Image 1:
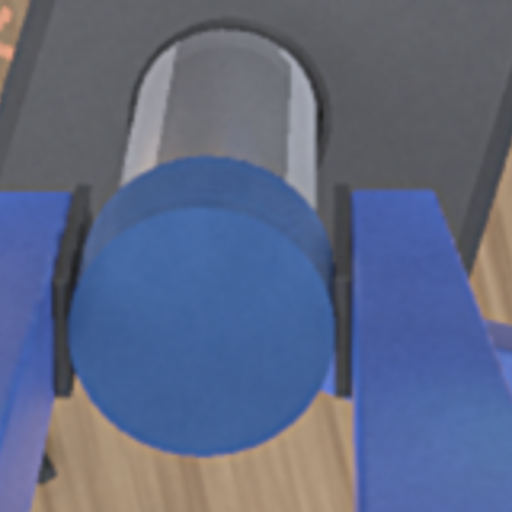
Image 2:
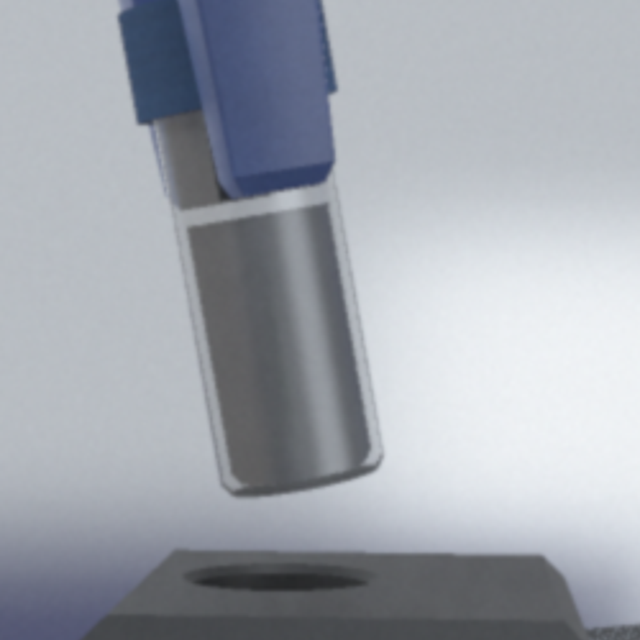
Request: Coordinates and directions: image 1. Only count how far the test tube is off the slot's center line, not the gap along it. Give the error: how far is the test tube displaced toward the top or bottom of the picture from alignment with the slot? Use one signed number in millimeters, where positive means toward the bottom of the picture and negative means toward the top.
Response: -2 mm
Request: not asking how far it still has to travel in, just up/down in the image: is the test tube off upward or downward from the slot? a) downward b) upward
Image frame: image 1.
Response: b
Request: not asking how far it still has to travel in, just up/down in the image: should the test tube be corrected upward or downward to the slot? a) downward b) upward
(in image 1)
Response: a
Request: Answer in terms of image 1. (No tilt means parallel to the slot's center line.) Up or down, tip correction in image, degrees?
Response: Down 11°
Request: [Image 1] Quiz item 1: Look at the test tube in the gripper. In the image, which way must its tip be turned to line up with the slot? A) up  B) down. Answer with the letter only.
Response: B
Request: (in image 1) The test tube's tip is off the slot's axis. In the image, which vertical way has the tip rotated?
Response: Up
